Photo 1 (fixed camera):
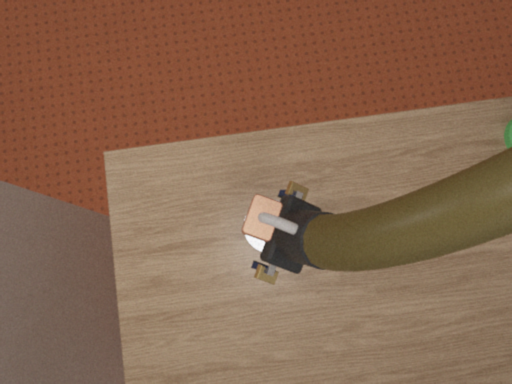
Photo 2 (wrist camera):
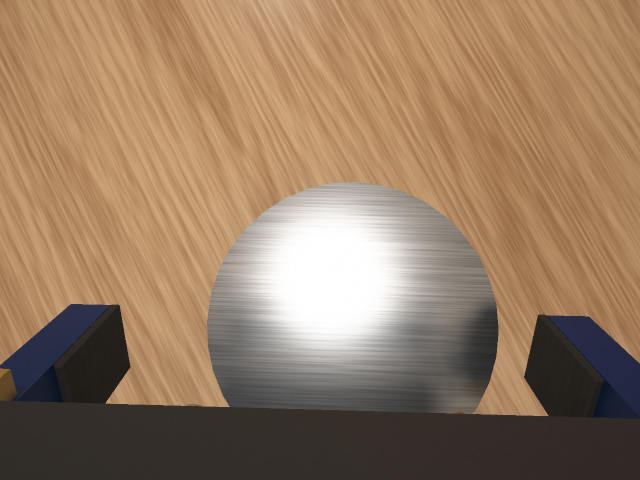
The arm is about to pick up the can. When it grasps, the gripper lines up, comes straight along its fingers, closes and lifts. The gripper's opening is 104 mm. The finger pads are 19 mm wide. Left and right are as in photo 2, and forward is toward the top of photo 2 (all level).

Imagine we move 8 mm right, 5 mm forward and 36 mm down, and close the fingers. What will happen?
It's held firmly, and lifts cleanly.

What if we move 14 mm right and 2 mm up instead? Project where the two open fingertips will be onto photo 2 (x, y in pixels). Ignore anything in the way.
(178, 337) and (591, 347)

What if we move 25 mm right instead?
(220, 336) and (628, 346)

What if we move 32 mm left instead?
(3, 335) and (403, 346)

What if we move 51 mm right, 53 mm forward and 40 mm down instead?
(322, 170) and (614, 175)

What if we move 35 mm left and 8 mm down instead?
(14, 330) and (387, 339)

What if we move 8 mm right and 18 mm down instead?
(181, 328) and (528, 336)
